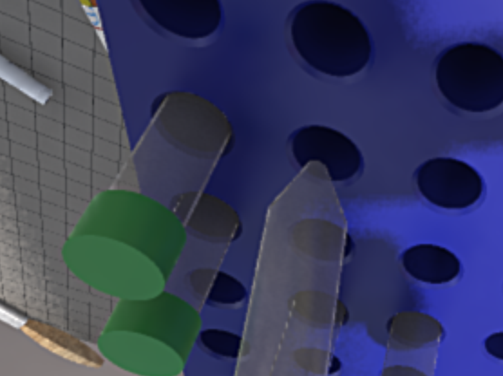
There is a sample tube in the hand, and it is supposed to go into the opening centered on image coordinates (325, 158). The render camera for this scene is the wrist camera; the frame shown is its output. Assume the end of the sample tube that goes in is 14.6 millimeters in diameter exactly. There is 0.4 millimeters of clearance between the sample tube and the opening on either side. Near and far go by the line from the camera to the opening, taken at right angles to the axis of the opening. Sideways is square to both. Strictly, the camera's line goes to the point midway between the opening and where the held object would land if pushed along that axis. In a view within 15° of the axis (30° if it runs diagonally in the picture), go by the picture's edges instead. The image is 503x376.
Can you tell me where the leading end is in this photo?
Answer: (316, 167)
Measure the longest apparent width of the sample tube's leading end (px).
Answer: 19 px
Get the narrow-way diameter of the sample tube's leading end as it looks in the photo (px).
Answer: 12 px
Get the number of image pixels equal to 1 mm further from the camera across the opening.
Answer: 3.3
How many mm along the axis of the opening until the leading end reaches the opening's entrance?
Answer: 17.1 mm
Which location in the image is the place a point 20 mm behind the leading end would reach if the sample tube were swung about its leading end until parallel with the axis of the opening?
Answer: (290, 238)
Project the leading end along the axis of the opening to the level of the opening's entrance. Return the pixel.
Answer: (335, 115)
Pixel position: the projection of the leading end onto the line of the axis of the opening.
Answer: (306, 209)
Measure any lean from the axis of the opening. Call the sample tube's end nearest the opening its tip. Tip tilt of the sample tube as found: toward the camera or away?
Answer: As found, the tip is tilted 6° toward the camera.
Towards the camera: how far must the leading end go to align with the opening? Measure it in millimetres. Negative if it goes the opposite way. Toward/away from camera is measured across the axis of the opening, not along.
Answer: -12.4
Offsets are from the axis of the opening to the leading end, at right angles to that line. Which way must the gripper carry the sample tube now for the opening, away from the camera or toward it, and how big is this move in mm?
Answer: Away from the camera, 12.4 mm.
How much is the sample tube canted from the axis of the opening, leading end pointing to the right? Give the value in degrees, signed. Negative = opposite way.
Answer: -8
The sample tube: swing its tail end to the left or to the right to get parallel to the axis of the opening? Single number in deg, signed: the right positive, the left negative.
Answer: -8
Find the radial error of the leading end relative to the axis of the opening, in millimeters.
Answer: 12.5 mm
